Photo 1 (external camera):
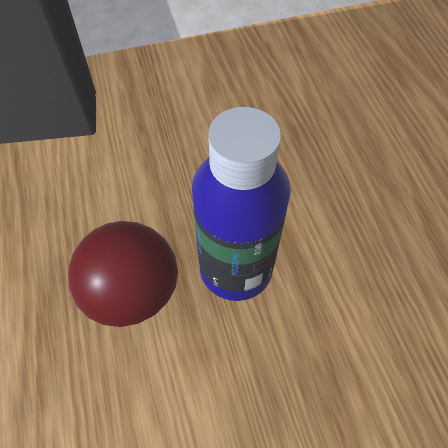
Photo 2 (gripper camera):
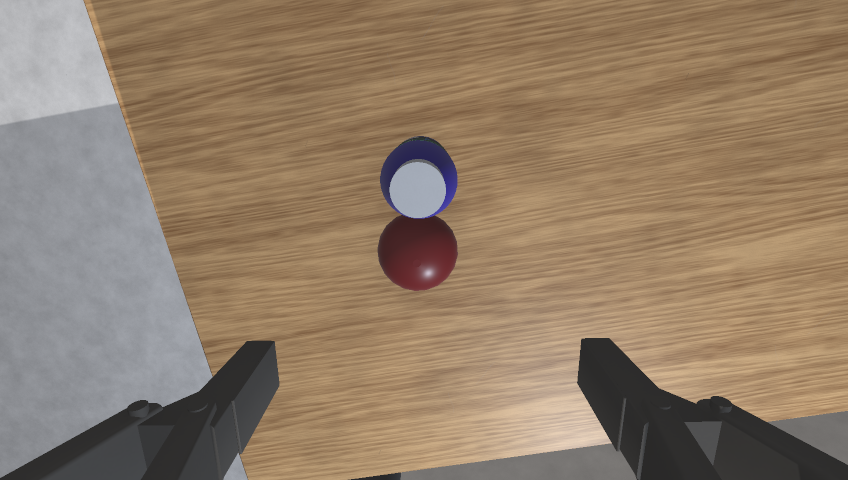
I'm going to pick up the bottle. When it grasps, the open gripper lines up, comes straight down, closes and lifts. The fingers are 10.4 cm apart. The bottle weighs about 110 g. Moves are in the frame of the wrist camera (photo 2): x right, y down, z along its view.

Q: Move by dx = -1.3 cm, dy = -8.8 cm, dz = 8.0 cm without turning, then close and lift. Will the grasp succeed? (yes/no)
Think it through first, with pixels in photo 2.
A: Open fingertips: [304, 153] and [500, 151]
Their height above the table: 10.2 cm
Way in: clear.
The fingers overlap it by 2.0 cm from their tips.
They only catch its edge, so the first finger pushes it aside.
Answer: no

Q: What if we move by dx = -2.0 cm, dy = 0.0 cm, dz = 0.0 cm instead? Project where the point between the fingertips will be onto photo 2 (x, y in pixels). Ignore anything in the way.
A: [368, 362]

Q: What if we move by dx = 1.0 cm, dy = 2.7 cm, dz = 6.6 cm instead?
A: [447, 379]

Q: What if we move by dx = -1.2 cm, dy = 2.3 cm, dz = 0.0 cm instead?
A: [392, 428]

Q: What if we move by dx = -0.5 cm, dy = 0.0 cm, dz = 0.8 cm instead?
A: [413, 355]
